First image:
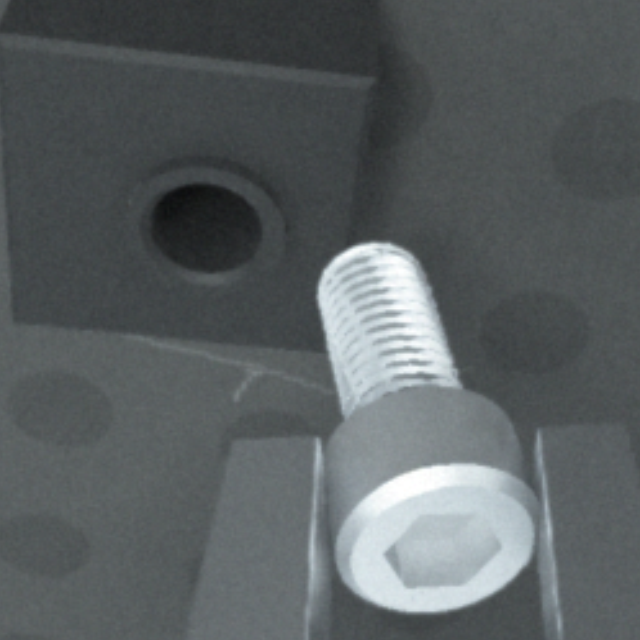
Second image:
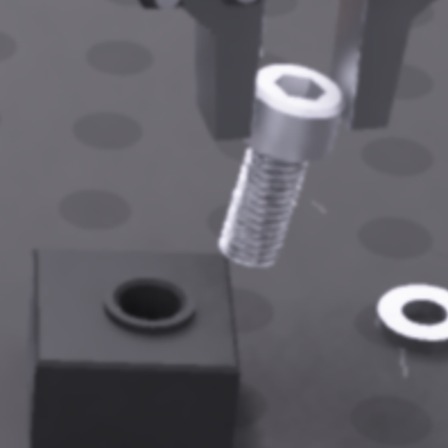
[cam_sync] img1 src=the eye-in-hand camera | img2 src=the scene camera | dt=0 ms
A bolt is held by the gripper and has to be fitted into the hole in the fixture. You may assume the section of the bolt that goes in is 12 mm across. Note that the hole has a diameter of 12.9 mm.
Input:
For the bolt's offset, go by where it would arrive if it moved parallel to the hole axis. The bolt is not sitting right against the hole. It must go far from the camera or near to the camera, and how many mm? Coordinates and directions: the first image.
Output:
Far from the camera, by 3.2 mm.
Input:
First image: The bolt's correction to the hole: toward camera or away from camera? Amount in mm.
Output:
Away from camera, 3.2 mm.
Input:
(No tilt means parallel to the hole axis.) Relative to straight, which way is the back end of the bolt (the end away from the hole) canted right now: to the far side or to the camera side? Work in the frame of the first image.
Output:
Camera side
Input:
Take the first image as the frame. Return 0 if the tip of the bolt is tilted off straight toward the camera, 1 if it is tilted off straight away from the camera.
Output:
1
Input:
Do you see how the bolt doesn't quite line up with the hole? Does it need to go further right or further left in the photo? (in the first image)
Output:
It needs to go further left.
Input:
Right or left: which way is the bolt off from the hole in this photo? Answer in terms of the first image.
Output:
It's off to the right.
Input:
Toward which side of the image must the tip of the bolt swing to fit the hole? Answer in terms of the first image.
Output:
Right
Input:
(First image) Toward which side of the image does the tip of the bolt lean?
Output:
Left
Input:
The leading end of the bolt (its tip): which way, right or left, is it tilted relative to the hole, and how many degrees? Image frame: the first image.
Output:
Left, 10.0°
